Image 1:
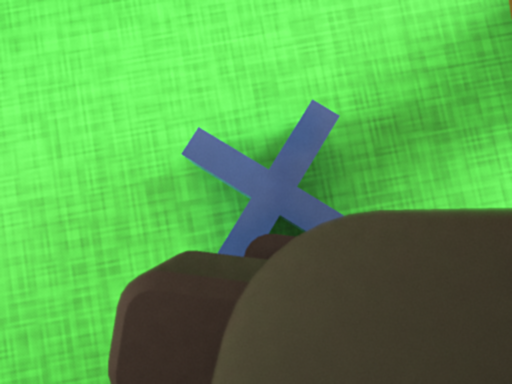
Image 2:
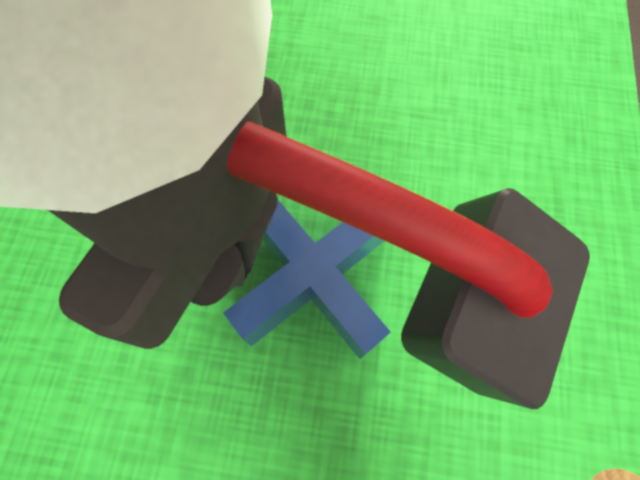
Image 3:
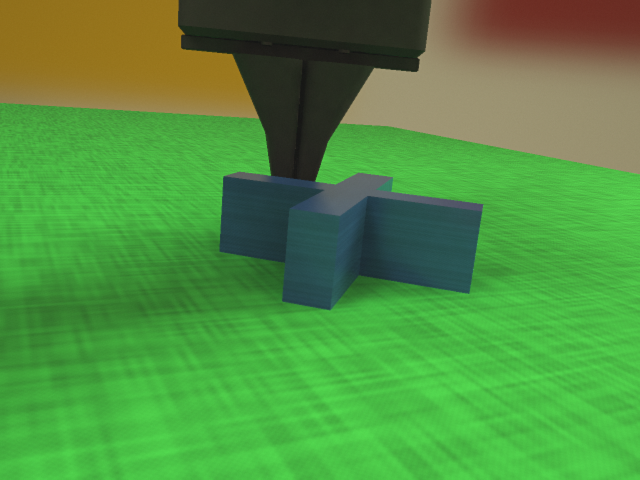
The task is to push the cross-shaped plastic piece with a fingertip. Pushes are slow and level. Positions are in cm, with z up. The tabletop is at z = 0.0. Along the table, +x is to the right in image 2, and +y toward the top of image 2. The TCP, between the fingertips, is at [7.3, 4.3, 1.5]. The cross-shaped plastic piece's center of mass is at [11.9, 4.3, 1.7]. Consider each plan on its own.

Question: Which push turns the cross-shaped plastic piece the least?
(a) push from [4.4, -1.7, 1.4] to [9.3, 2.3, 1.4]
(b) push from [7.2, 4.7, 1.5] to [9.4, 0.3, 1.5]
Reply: (a)

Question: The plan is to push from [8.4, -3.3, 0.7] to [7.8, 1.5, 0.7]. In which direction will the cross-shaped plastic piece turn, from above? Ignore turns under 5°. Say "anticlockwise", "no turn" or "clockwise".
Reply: clockwise

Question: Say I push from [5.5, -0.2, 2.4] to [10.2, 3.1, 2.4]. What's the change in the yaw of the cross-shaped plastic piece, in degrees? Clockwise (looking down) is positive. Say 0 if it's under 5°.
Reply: 0

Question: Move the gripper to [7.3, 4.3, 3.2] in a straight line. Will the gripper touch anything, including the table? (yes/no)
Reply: no

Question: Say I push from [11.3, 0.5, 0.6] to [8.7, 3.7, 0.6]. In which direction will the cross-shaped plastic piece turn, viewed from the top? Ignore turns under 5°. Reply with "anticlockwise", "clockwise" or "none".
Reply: clockwise

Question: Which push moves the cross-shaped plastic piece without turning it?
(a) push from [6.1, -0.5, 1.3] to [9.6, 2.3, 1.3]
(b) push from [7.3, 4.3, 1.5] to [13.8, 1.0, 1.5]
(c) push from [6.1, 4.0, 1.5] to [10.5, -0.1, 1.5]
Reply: (a)
